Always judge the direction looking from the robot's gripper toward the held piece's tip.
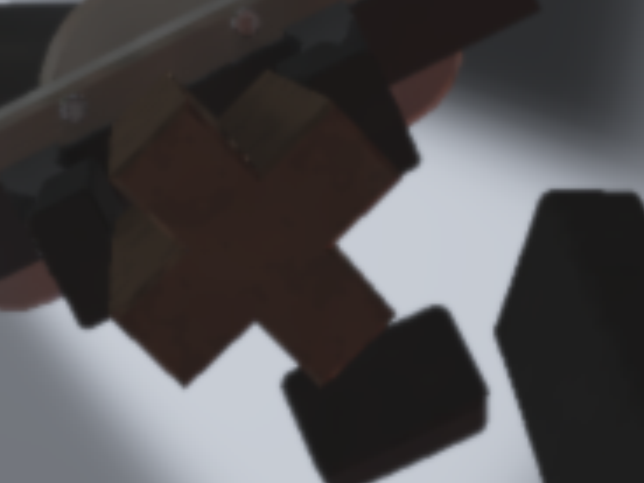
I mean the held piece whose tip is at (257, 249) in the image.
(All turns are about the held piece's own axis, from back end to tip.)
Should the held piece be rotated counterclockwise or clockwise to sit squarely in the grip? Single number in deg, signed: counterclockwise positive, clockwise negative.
19

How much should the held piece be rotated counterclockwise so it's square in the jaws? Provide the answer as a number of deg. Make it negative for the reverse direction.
19
